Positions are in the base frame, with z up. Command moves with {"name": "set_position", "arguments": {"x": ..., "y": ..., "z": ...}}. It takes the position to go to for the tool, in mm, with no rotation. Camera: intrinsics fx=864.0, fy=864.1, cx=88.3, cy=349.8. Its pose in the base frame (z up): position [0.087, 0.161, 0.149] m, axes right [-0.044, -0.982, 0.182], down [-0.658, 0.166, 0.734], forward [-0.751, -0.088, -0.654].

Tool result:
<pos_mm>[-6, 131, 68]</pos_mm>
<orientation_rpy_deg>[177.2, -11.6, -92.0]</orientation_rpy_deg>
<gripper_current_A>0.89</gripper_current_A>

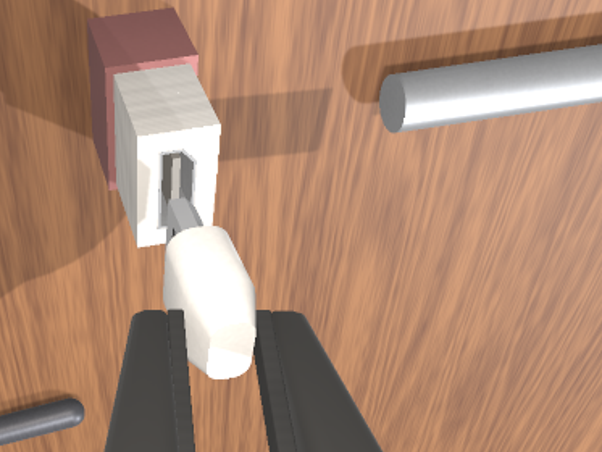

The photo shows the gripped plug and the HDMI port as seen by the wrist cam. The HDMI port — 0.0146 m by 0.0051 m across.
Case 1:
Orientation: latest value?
[177.2, -11.6, -92.0]

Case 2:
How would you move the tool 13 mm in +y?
{"name": "set_position", "arguments": {"x": -6, "y": 144, "z": 68}}

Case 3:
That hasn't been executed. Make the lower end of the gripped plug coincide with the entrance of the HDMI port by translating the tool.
{"name": "set_position", "arguments": {"x": -2, "y": 130, "z": 62}}
